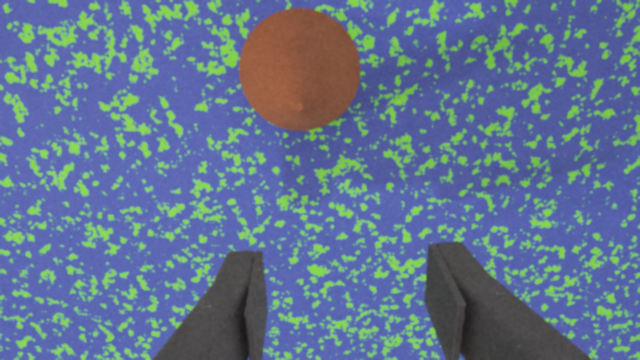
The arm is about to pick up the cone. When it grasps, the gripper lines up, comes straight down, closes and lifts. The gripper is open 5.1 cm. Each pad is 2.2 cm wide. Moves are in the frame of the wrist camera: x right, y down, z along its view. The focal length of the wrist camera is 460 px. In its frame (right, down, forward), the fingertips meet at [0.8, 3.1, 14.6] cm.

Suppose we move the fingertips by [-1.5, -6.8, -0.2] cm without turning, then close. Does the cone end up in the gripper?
Yes.

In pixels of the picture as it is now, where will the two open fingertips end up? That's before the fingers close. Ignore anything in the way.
[216, 62] and [379, 57]

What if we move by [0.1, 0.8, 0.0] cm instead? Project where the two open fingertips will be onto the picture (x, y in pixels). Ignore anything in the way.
[268, 307] and [428, 299]

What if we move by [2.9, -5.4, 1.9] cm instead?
[353, 116] and [494, 111]
